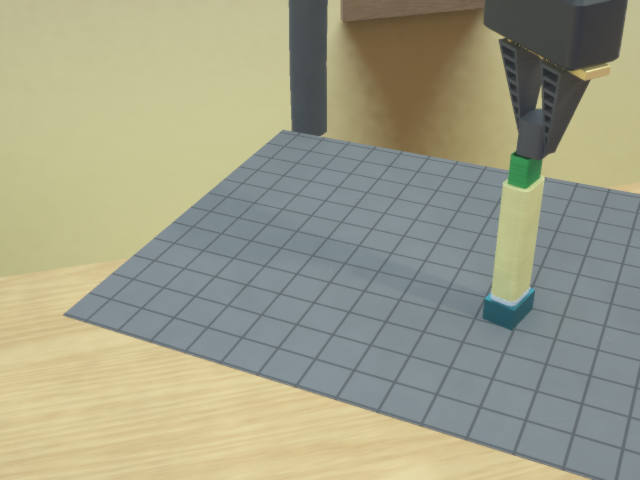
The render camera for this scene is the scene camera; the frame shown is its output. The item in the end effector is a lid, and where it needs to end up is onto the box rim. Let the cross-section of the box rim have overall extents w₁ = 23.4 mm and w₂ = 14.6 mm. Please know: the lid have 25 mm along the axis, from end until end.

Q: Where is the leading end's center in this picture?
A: (535, 150)
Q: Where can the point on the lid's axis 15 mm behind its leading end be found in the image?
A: (538, 130)
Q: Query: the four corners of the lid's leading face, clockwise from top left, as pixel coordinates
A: (513, 153), (531, 140), (557, 147), (540, 161)
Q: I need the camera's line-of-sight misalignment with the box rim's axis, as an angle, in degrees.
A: 64
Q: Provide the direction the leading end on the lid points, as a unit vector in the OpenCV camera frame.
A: [-0.01, 0.86, 0.50]
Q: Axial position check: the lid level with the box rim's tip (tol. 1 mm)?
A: Yes
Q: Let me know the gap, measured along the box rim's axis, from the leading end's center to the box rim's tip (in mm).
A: 1
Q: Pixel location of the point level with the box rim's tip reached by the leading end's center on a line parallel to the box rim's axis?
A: (535, 151)
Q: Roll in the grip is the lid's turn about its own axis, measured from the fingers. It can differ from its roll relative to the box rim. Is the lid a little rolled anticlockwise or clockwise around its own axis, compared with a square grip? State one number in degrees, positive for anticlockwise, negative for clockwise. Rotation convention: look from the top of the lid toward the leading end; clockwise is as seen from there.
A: 29
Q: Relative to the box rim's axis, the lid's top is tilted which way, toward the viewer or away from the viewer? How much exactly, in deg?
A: 2° away
